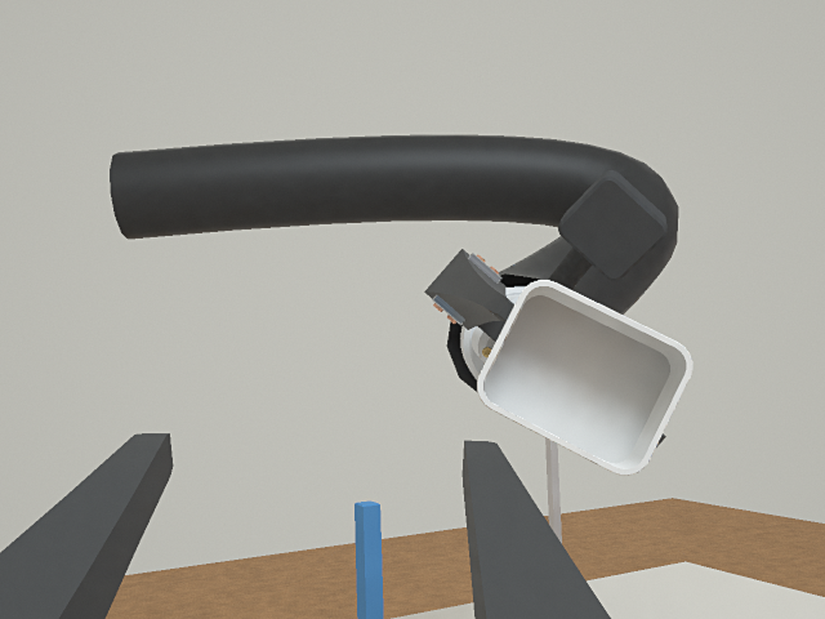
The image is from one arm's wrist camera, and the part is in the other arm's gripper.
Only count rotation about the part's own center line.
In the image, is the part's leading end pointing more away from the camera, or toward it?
Toward
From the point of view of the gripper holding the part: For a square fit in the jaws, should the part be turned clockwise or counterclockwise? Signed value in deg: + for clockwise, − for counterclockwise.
-14
